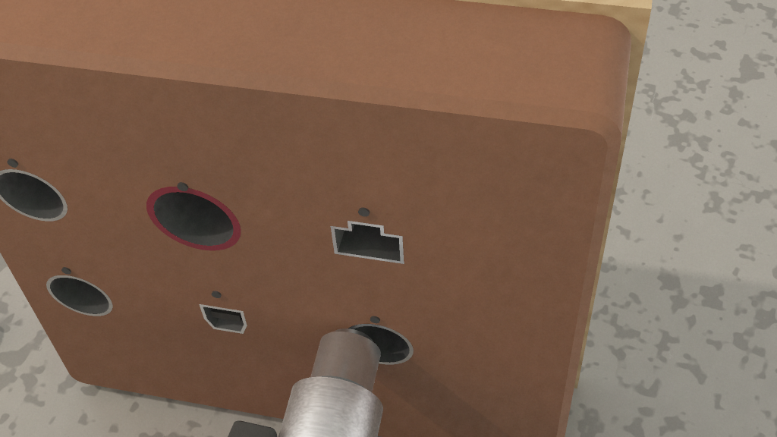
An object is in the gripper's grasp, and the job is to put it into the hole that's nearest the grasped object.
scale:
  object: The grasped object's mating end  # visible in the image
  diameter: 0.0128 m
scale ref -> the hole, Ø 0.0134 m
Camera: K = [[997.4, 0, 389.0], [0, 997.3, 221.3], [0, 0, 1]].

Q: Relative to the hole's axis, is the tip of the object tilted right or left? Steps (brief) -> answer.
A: Tip at [352, 340]
20 mm back along its center line: [330, 427]
If it were straight, that would be at [327, 425]
The difference has a component of 2.9 px right
At about 5.13 px/mm, that's 2.9 / 5.13 = 0.6 mm
Its back end leans asin(0.6 / 20) = 2° that way, so its tip points left
Answer: Left
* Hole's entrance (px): [377, 344]
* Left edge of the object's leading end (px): [331, 334]
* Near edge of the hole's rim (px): [382, 328]
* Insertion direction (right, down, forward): [0.21, -0.76, 0.61]
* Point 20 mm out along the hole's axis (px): [355, 430]
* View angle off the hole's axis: 59 degrees
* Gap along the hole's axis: 0.3 mm
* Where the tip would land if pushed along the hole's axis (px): [352, 338]
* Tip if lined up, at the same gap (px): [377, 345]
